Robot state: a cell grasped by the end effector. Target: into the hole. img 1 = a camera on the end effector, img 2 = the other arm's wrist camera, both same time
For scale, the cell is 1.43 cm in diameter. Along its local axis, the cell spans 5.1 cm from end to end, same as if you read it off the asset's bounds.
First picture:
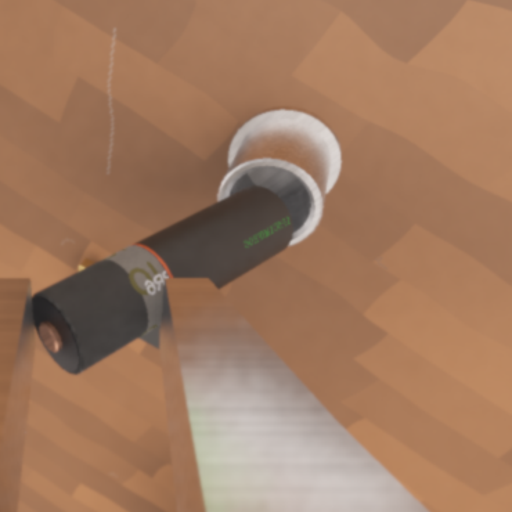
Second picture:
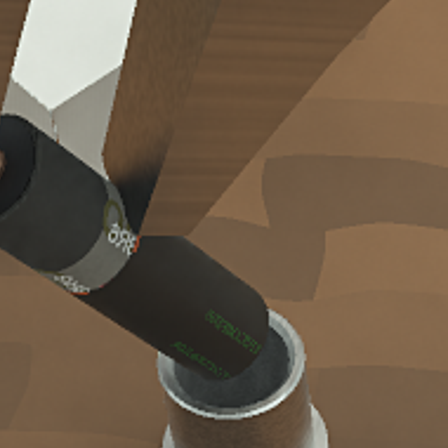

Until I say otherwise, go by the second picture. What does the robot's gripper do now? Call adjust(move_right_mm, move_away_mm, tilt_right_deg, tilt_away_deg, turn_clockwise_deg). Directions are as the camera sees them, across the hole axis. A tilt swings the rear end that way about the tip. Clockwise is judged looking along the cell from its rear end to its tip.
adjust(0.0, 0.0, 29, 9, 0)
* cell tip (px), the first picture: (263, 219)
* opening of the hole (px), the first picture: (268, 206)
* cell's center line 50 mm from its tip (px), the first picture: (54, 334)
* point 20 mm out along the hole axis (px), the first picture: (250, 260)
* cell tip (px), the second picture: (226, 333)
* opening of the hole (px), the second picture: (230, 357)
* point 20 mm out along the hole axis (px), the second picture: (215, 261)
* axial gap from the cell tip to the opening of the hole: 5.3 mm
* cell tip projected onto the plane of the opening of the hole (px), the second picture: (230, 357)
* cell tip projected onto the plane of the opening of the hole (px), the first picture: (267, 206)
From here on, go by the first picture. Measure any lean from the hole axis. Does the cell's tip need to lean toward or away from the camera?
It needs to lean away from the camera.
